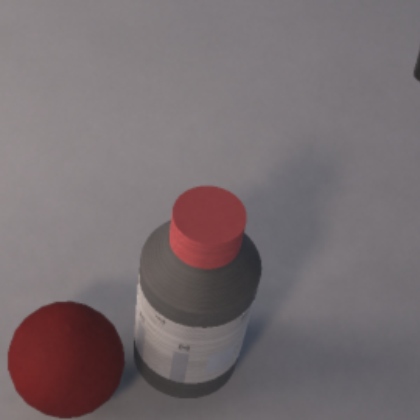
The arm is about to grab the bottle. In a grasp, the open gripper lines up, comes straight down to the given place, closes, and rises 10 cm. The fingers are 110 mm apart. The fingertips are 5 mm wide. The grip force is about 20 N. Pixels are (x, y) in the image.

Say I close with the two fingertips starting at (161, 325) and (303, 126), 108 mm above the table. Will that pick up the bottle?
No
